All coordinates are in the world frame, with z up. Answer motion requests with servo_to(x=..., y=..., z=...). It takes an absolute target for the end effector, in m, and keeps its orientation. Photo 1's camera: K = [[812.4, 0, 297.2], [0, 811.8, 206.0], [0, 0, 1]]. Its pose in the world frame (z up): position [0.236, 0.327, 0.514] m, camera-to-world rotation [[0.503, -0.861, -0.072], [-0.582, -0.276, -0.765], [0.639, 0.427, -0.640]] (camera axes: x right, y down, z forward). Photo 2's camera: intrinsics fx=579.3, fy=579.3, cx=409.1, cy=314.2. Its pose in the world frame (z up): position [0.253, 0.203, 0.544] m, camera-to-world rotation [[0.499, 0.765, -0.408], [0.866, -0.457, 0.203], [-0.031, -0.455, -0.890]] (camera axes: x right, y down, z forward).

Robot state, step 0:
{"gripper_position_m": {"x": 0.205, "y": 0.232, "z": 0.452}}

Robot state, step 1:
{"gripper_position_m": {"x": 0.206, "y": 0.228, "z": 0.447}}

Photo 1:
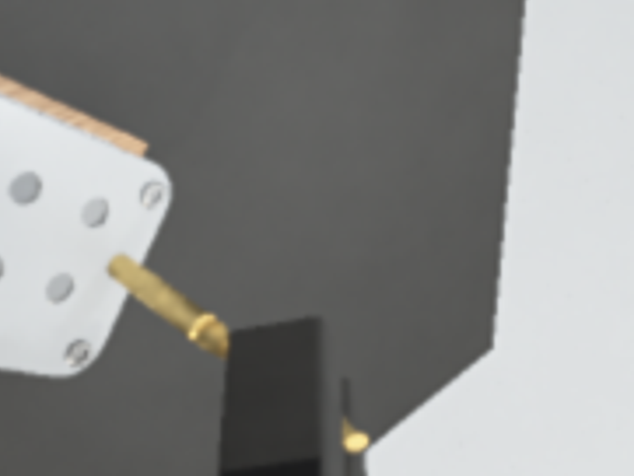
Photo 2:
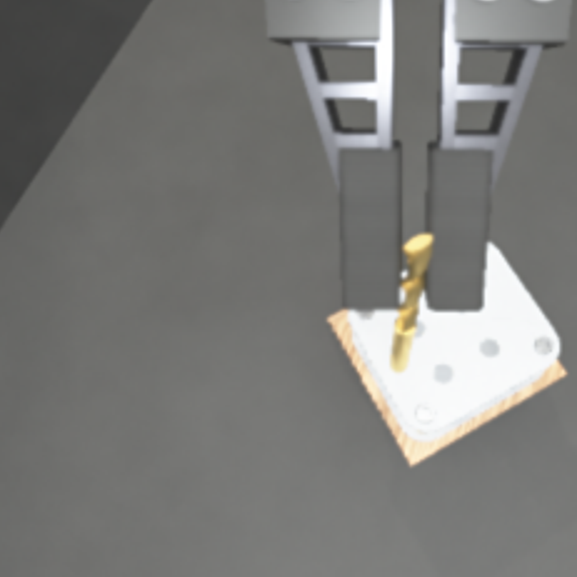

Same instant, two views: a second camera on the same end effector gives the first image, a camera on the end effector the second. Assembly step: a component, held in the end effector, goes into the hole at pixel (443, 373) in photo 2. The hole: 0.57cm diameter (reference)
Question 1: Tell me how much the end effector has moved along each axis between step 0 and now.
{"x": 0.001, "y": -0.004, "z": -0.005}
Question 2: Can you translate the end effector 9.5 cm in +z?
servo_to(x=0.206, y=0.228, z=0.542)
